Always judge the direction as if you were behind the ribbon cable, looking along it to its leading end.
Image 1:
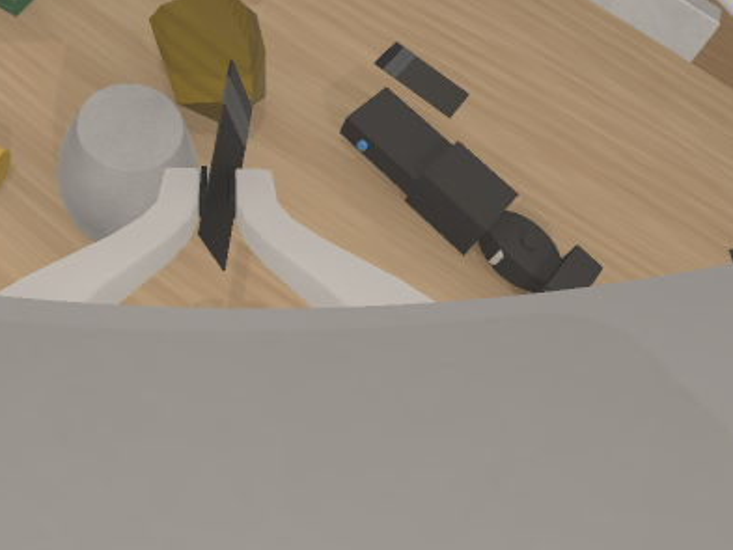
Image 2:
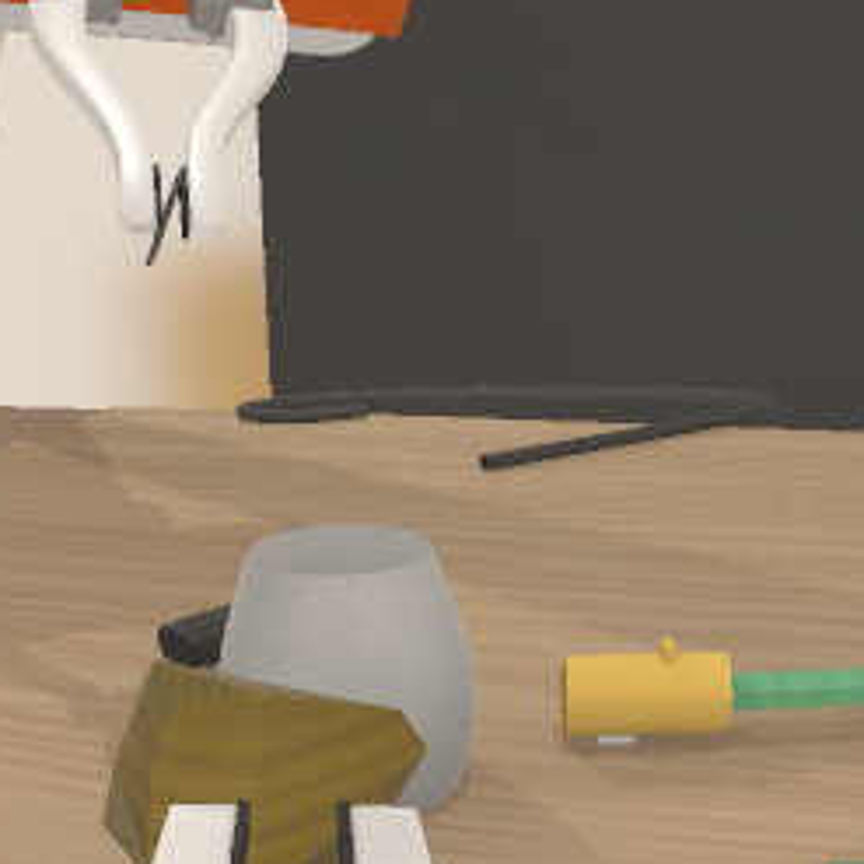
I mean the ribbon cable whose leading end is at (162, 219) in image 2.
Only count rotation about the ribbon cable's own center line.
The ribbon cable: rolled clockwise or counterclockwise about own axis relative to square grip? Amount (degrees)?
16° counterclockwise
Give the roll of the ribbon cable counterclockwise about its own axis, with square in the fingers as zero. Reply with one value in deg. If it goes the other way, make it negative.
16
